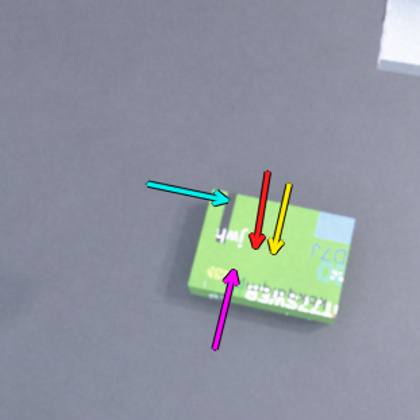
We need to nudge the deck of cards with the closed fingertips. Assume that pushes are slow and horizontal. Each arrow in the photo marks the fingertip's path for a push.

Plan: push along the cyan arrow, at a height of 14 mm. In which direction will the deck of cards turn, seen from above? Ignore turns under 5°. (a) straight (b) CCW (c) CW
c
